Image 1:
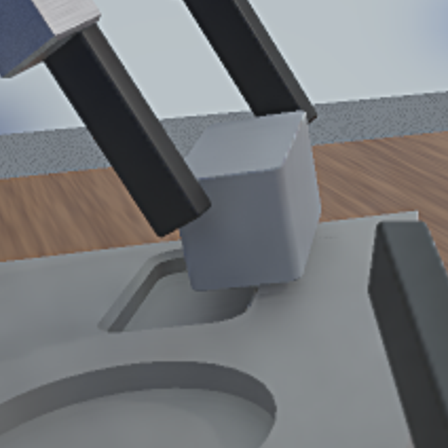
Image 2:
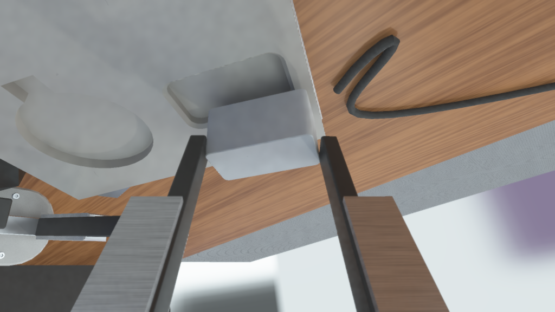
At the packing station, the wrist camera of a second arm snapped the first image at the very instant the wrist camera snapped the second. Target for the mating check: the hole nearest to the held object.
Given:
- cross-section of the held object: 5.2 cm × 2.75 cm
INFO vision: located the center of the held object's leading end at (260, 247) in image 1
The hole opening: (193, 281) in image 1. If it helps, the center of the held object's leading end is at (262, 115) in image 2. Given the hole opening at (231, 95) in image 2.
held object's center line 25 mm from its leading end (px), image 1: (243, 155)
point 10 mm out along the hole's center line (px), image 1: (185, 244)
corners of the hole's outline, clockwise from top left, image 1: (157, 253), (273, 239), (237, 317), (99, 331)
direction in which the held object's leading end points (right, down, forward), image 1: [0.19, 0.91, 0.36]
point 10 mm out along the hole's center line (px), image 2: (232, 109)
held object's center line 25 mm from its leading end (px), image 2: (264, 154)
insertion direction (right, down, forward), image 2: [-0.11, -0.83, 0.55]
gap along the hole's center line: 4 mm
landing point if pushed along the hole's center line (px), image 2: (262, 110)
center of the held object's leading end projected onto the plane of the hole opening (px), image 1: (263, 260)
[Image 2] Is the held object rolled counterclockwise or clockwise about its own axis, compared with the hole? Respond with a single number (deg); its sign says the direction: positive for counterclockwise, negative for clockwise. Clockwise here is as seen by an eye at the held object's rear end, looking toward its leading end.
-1
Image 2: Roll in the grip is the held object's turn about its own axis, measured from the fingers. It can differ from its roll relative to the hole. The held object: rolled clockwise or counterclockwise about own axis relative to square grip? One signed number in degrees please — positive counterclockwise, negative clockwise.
+17
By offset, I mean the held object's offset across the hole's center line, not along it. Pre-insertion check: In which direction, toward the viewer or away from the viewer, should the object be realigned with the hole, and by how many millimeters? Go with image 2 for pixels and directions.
Toward the viewer, 13 mm
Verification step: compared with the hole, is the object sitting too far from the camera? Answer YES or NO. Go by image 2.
YES
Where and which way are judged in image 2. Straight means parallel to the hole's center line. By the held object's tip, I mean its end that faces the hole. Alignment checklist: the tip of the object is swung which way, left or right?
right
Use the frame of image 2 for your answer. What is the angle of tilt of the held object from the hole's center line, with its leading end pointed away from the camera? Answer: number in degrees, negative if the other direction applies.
-1
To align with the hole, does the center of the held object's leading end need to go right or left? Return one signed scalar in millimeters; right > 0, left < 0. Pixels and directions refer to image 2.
-15
